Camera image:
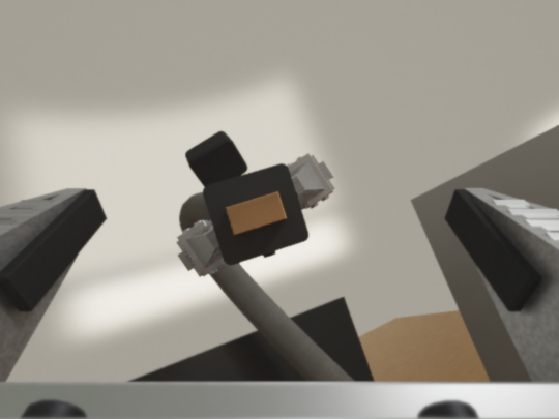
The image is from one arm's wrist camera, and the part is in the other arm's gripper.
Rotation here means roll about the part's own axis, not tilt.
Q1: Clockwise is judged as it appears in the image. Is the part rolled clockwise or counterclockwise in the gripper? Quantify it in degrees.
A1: clockwise, 16°

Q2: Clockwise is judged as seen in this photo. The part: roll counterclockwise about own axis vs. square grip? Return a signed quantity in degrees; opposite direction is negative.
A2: -16

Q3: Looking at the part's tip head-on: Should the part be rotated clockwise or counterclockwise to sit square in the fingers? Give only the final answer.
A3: counterclockwise

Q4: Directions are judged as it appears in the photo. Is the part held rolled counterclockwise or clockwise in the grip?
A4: clockwise
